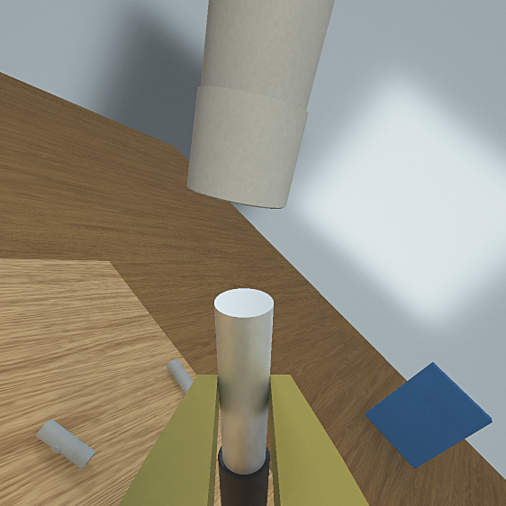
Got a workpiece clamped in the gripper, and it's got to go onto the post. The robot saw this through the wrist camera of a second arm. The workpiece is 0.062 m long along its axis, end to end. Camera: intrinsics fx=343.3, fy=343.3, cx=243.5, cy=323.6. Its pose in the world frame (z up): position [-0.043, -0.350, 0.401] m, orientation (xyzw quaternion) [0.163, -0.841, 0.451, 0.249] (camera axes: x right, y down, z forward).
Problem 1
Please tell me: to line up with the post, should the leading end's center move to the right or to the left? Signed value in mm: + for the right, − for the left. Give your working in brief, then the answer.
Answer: Leading end at x=236, y=196, post at x=243, y=301
Gap along the axis ≈ 26.2 mm
Pushed straight on, it lands at x=238, y=299
Its miss has a component of 5.9 px to the left
Scale that way ≈ 3.8 px/mm
Offset = 5.9 / 3.8 = 1.6 mm
Answer: 1.6

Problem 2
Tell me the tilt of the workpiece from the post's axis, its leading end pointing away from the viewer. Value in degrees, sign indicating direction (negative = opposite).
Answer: -5

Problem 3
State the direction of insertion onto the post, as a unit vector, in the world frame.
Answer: [-0.57, 0.00, -0.82]

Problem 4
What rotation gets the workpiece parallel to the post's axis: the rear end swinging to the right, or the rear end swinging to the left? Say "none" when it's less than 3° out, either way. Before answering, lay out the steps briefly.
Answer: Leading end at x=236, y=196
30 mm back along its center line: x=266, y=27
If it were straight, that would be at x=235, y=19
The difference has a component of 32.0 px to the right
At about 5.53 px/mm, that's 32.0 / 5.53 = 5.8 mm
Its rear end leans asin(5.8 / 30) = 11° that way, so its leading end points to the left
Answer: left

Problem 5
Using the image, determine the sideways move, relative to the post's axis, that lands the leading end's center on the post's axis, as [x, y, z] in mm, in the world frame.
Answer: [-1.4, 1.4, 0.9]

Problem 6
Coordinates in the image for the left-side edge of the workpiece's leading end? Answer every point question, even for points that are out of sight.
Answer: x=187, y=186

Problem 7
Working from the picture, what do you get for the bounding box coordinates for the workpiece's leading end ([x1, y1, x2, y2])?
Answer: [186, 185, 285, 209]

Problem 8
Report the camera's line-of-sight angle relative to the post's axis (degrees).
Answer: 61°

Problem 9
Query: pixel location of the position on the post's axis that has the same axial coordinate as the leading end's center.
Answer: x=243, y=197
